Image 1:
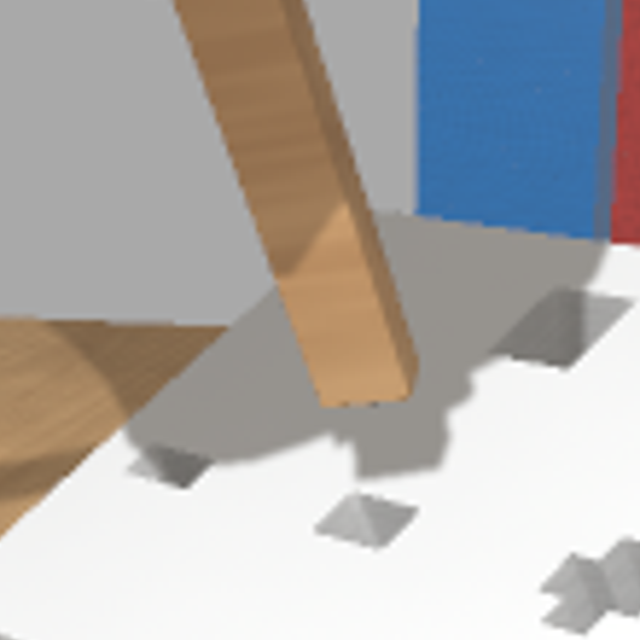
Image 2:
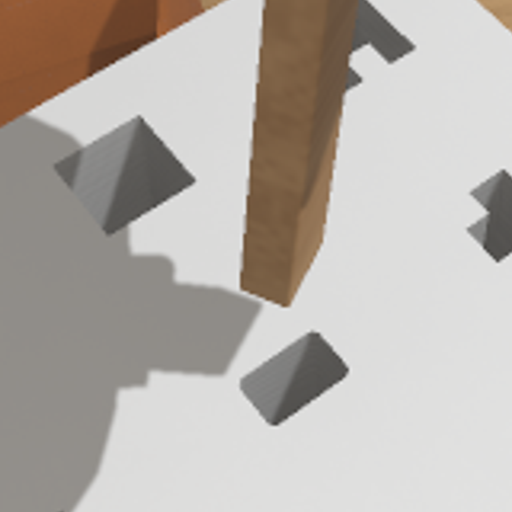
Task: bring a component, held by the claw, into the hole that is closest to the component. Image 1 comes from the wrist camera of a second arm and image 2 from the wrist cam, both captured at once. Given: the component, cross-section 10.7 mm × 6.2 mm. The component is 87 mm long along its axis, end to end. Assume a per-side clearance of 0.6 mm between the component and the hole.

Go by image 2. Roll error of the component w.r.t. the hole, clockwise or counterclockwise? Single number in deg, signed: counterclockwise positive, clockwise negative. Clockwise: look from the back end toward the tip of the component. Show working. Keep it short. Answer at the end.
Across its tip, its midline runs from (260, 257) to (303, 273)
Matched to the hole, that would run from (267, 249) to (295, 281)
So it's rolled about 30° counterclockwise
Answer: +30
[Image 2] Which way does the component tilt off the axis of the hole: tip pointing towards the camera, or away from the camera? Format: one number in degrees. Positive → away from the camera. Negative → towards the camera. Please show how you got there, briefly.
If it were straight, the component would be seen about 31° from end-on
It's seen about 35° from end-on
Its back end leans 35 - 31 = 4° away from the camera, so its tip points towards the camera
Answer: -4
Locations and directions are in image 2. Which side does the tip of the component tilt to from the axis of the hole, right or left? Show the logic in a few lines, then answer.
Tip at (281, 265)
30 mm back along its center line: (302, 91)
If it were straight, that would be at (276, 108)
The difference has a component of 25.7 px right
At about 10.06 px/mm, that's 25.7 / 10.06 = 2.6 mm
Its back end leans asin(2.6 / 30) = 5° that way, so its tip points left
Answer: Left
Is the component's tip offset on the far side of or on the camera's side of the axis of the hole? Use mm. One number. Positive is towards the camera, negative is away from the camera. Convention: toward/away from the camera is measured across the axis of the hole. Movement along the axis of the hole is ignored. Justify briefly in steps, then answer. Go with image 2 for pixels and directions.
Image 2: tip at (281, 265), hole at (294, 377)
Image 1: tip at (371, 388), hole at (365, 520)
Let g be the gap along the axis, d the offset away from image 2's camera, and s the offset to the right in image 2
s ≈ -1.1 mm
In image 2 it looks 12.5 mm out along the axis: 0.45 g + 0.89 d + 0.01 s = 12.5
In image 1 it looks 12.7 mm out along the axis: 0.84 g - 0.03 d - 0.54 s = 12.7
Solving: g = 14.6 mm, d = 6.7 mm
Answer: -6.7
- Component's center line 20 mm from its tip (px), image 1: (318, 234)
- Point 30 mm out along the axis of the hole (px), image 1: (263, 300)
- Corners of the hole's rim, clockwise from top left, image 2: (235, 382), (314, 327), (352, 372), (272, 429)
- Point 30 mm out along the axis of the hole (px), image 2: (291, 243)
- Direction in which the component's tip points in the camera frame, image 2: [-0.10, 0.69, 0.72]
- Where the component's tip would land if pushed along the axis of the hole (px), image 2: (283, 327)
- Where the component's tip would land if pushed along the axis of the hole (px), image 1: (416, 491)
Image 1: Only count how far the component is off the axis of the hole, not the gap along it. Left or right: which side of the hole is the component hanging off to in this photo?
right
